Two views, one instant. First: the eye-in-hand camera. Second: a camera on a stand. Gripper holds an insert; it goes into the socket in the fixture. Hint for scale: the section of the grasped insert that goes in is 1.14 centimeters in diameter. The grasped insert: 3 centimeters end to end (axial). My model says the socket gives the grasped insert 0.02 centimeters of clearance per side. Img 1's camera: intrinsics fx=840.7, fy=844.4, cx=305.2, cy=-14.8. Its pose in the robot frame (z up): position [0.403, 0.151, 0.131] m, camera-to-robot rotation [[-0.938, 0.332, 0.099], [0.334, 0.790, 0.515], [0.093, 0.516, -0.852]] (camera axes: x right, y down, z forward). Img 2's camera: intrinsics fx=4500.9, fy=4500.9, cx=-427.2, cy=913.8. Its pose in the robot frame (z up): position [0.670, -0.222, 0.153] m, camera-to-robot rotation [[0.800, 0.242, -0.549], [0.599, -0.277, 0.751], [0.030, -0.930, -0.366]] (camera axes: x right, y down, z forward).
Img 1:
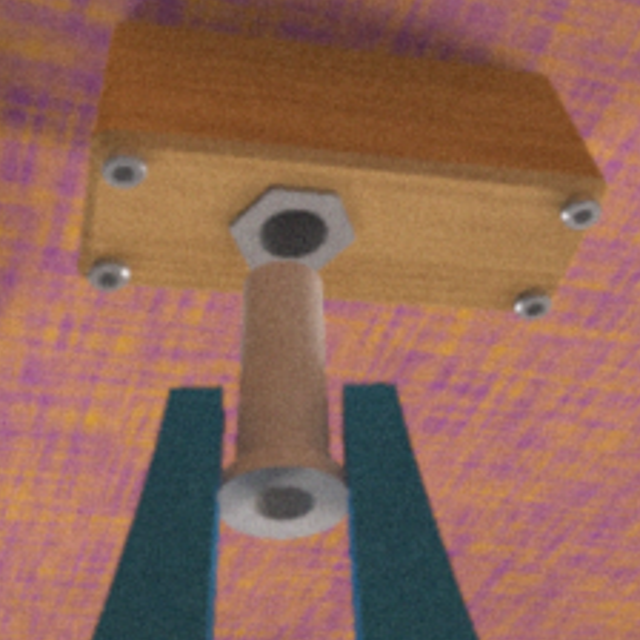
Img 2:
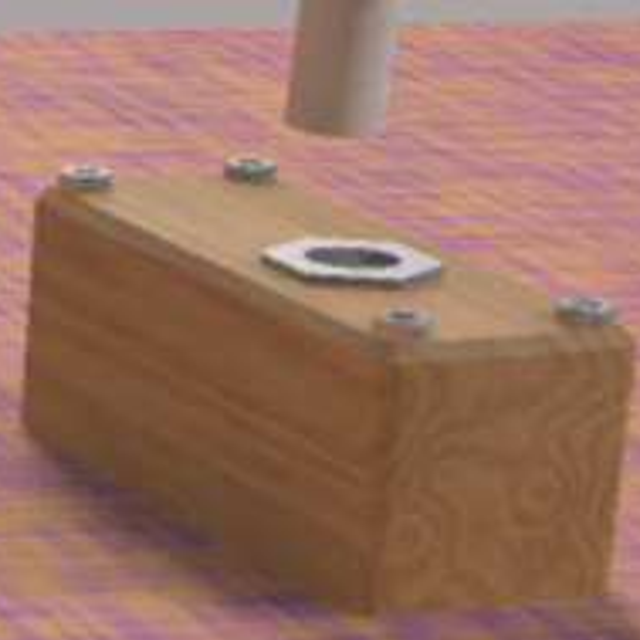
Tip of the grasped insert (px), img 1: [282, 287]
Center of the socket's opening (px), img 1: [293, 234]
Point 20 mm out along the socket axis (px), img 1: [304, 339]
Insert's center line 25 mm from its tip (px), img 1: [283, 462]
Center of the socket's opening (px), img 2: [352, 257]
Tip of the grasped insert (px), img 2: [332, 125]
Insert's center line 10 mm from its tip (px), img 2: [344, 40]
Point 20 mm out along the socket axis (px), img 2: [368, 89]
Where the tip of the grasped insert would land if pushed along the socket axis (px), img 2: [319, 269]
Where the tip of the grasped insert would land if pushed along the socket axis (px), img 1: [275, 201]
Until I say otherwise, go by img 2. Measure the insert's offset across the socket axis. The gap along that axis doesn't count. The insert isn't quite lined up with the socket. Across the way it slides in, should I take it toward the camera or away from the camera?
away
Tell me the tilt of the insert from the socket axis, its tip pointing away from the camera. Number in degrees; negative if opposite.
+3
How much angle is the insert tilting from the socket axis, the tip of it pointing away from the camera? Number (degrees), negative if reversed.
+3
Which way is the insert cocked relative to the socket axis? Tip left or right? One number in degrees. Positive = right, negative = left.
-3
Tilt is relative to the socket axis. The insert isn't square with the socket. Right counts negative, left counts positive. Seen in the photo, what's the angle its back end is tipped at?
-3°
